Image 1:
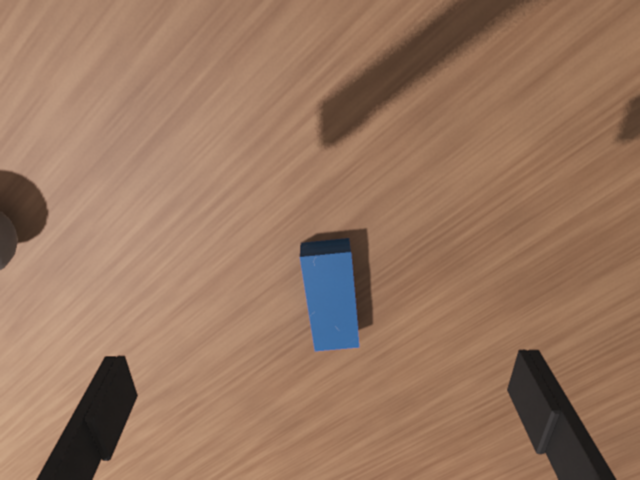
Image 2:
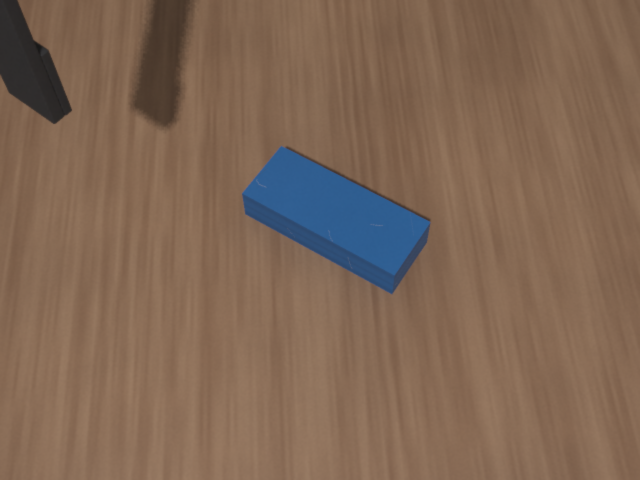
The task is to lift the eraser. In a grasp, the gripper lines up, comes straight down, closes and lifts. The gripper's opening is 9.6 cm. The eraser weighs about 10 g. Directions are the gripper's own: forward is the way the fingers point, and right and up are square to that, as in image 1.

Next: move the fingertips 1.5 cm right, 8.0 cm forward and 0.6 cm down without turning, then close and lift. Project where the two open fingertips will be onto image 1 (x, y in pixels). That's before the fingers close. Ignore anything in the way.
(241, 235) and (473, 231)

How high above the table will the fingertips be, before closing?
0.4 cm

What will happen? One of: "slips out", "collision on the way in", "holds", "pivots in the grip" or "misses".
slips out

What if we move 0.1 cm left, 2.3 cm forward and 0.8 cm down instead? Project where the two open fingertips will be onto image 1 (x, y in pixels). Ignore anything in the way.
(162, 334) and (474, 330)

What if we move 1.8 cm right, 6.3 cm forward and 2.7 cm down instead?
(247, 301) and (483, 298)

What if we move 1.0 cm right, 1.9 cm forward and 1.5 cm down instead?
(198, 362) and (510, 357)

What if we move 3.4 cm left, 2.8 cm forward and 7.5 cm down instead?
(114, 456) and (358, 452)
